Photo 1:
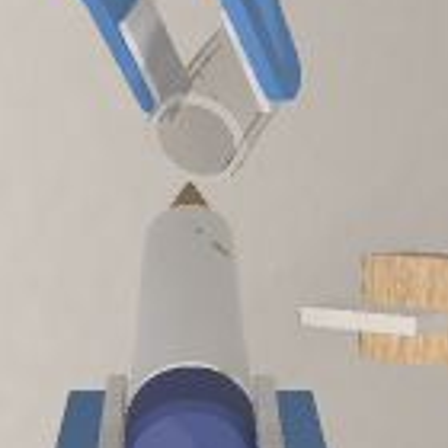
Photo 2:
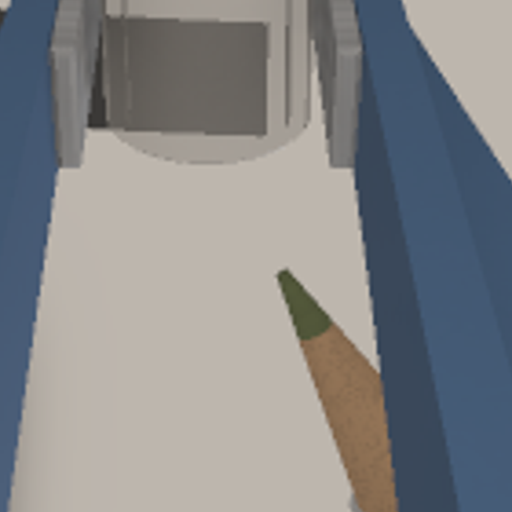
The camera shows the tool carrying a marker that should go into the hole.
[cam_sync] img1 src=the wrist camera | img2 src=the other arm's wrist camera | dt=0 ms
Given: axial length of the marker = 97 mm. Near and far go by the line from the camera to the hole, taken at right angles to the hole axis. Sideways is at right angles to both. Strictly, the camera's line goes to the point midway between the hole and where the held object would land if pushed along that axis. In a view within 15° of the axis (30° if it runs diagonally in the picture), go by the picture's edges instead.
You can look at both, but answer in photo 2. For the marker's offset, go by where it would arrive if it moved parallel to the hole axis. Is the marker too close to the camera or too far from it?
Too close

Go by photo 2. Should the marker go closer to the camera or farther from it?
Farther

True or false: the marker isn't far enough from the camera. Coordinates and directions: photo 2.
True

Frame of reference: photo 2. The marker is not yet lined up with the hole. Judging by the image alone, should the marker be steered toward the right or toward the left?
Toward the left

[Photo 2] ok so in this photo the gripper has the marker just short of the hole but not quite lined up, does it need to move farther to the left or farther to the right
farther to the left

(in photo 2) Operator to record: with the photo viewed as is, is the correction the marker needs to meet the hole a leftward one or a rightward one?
Leftward

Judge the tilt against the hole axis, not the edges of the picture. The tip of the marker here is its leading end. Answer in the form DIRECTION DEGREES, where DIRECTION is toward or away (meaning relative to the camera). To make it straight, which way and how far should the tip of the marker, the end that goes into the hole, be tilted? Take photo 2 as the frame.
toward 11

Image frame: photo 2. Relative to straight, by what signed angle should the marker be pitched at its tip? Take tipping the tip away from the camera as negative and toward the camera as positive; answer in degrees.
+11°

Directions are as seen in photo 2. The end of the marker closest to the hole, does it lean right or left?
It leans left.

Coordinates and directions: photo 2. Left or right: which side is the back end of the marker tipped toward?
Right
